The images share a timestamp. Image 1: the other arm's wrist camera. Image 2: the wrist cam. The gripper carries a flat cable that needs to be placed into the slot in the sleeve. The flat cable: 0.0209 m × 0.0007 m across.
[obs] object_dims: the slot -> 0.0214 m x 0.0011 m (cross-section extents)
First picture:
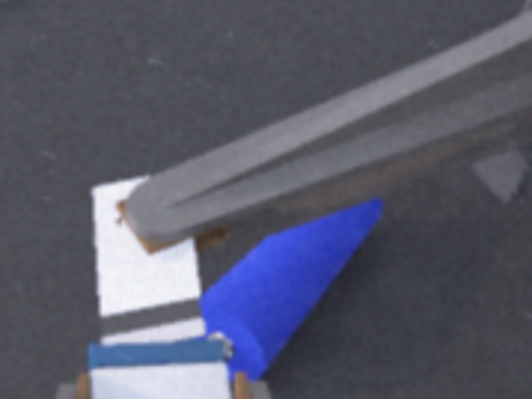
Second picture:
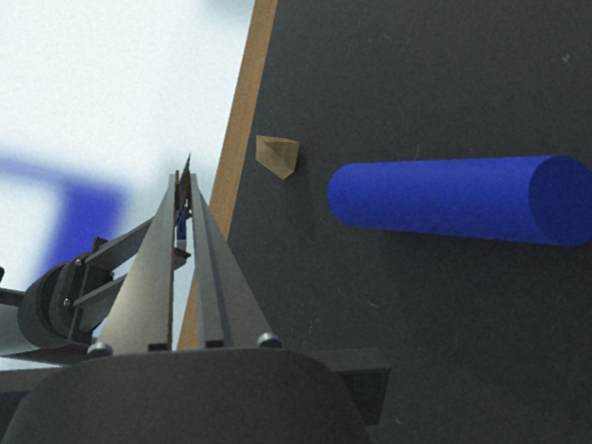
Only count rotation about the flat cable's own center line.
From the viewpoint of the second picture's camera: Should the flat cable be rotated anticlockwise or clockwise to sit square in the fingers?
Anticlockwise

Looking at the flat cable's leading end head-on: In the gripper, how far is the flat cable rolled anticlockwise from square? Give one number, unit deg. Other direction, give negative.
16

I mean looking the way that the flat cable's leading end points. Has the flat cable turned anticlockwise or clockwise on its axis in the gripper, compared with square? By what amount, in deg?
16 deg clockwise

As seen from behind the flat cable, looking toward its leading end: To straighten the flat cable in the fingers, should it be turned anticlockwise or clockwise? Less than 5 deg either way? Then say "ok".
Anticlockwise
